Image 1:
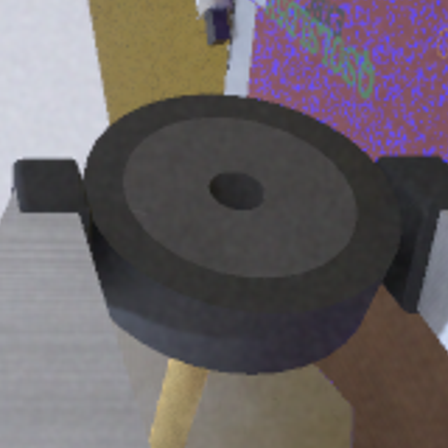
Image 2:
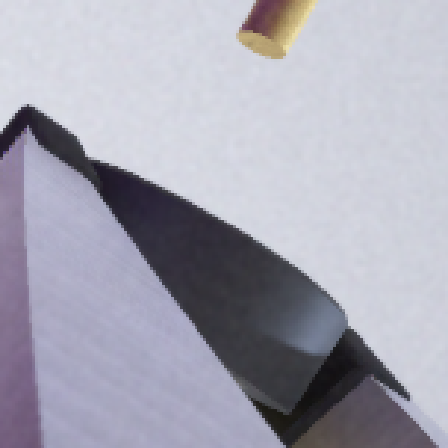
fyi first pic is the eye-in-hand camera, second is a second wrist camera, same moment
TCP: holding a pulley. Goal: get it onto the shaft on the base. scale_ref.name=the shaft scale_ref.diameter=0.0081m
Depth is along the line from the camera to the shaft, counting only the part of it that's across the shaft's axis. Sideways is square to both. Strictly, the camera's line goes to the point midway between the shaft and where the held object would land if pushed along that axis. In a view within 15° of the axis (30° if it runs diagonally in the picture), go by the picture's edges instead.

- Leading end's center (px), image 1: (217, 256)
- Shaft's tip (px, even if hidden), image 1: (200, 327)
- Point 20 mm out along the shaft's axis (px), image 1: (218, 265)
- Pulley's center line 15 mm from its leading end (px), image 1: (236, 192)
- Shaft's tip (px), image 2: (260, 45)
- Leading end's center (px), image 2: (199, 237)
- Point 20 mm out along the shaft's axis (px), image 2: (195, 155)
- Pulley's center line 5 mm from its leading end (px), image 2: (180, 265)
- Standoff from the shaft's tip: 31.9 mm
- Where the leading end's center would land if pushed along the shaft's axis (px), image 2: (307, 53)
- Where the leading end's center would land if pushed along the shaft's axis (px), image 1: (188, 359)

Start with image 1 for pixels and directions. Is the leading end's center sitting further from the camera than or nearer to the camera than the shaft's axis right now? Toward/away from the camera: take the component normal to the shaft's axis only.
Nearer

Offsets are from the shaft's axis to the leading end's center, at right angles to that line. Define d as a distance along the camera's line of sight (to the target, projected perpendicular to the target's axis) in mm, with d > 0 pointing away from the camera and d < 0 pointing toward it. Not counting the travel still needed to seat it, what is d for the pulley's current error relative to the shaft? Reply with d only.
-8.0

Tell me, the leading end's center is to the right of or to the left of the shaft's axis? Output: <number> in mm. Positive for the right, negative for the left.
-0.5

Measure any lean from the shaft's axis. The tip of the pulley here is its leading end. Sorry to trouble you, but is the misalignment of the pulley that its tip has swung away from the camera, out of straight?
No

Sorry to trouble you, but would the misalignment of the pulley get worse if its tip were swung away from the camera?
No

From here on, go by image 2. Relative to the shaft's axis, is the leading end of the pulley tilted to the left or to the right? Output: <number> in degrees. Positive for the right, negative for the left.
+2

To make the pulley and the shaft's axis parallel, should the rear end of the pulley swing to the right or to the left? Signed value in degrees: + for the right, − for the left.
+2
